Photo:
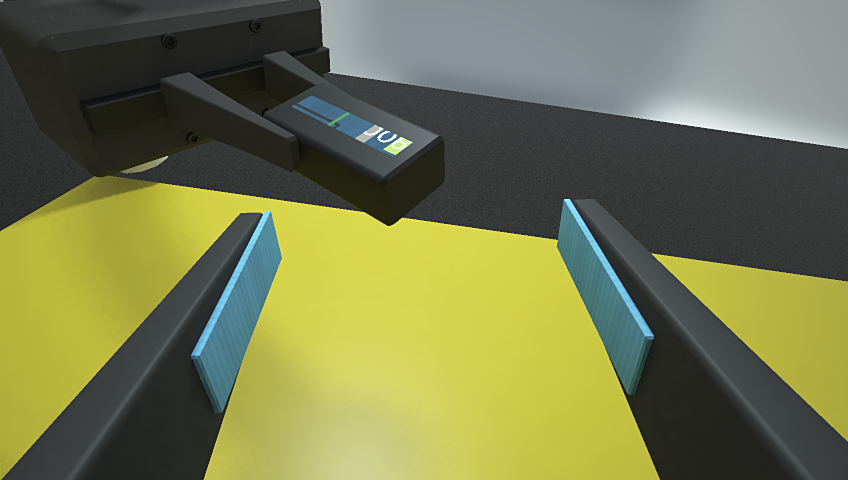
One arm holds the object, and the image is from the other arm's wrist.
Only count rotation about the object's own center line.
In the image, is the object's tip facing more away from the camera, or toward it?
Toward

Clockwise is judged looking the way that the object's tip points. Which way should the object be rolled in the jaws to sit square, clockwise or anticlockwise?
Anticlockwise

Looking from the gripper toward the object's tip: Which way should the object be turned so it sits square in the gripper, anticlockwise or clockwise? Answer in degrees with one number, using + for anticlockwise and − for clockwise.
11

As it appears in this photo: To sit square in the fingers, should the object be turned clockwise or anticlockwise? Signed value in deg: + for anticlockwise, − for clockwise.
-11
